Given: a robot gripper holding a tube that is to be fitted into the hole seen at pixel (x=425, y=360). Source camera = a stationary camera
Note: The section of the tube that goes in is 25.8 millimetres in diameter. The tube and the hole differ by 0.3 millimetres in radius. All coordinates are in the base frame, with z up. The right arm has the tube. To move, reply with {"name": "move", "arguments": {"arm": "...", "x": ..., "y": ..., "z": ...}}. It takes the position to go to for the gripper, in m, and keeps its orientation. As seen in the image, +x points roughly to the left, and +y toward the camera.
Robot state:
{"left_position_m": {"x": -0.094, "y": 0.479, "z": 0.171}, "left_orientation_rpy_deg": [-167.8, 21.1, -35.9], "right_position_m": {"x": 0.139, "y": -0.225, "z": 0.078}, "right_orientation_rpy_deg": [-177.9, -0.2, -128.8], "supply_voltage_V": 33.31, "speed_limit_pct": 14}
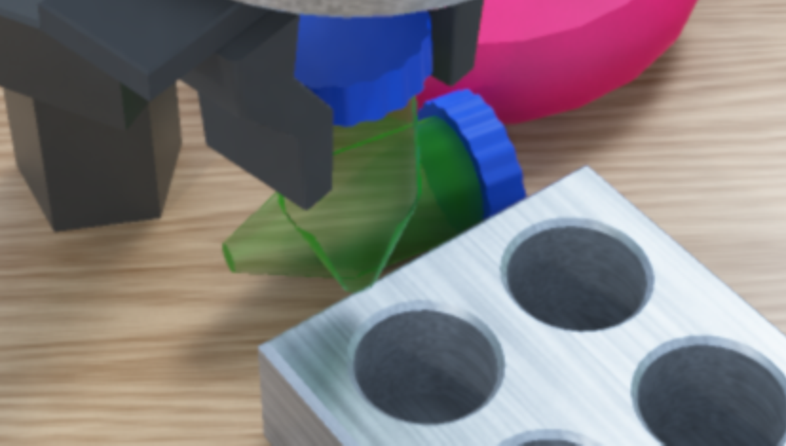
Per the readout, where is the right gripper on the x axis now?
0.139
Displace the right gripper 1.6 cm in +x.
{"name": "move", "arguments": {"arm": "right", "x": 0.155, "y": -0.225, "z": 0.078}}
